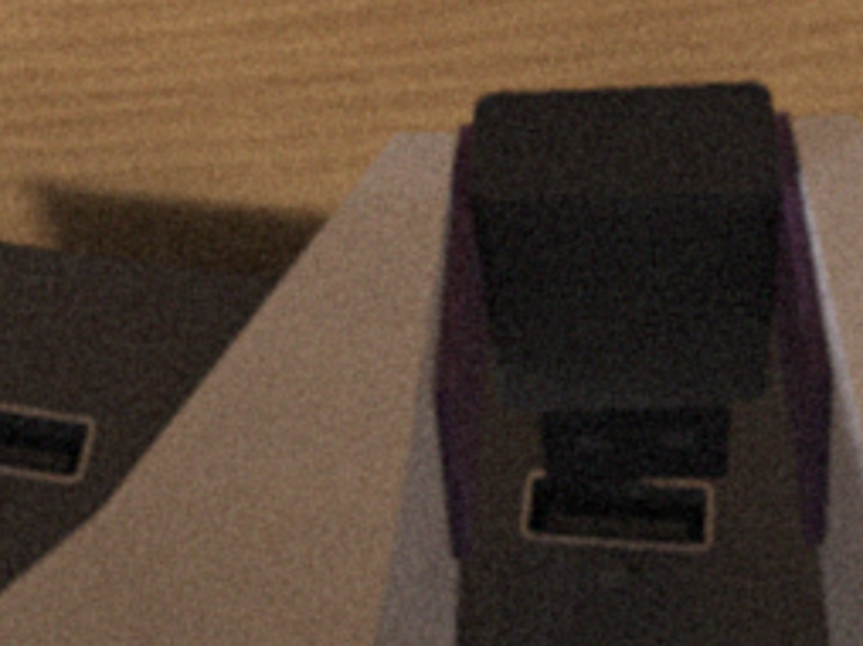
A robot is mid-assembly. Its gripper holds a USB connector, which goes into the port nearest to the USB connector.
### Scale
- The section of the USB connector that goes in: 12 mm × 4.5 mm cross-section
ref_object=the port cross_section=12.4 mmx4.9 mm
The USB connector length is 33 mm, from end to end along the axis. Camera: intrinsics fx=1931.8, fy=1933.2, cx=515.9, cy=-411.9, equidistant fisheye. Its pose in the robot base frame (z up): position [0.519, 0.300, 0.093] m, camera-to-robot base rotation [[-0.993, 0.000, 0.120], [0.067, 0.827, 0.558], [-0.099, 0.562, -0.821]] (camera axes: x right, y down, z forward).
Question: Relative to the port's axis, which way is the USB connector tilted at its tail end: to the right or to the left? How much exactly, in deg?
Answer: 3.9° left
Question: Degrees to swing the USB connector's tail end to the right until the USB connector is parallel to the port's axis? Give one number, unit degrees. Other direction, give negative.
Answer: 3.9
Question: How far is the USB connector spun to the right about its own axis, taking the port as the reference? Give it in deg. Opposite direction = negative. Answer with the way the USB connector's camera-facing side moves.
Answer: 5.1
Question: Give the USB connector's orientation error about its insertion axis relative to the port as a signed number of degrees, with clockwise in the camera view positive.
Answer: -5.1°
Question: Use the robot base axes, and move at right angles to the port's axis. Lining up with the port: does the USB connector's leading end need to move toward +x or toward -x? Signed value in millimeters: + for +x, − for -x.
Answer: 0.8
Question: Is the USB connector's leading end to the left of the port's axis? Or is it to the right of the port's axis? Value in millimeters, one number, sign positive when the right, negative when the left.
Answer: 0.8
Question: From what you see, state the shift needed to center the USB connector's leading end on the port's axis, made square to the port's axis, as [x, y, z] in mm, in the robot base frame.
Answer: [0.8, -0.1, 0.4]
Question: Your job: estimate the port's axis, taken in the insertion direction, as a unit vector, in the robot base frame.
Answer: [0.07, 1.00, 0.00]
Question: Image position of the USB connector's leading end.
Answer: [635, 455]
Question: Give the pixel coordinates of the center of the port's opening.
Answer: [618, 511]
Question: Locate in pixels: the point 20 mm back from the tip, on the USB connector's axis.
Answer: [629, 284]
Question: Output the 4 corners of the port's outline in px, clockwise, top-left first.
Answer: [532, 474], [708, 487], [706, 547], [525, 534]
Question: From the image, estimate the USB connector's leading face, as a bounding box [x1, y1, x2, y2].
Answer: [544, 422, 728, 487]
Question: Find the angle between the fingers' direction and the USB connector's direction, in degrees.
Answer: 73.8
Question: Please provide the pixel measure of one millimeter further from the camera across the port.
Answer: 12.3
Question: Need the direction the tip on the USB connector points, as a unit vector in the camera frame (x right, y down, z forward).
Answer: [0.06, 0.83, 0.55]
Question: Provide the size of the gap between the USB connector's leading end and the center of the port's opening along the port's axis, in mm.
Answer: 7.5
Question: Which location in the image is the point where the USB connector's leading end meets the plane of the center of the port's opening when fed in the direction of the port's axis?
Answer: [630, 507]
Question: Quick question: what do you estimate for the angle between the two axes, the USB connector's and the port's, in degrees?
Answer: 3.9
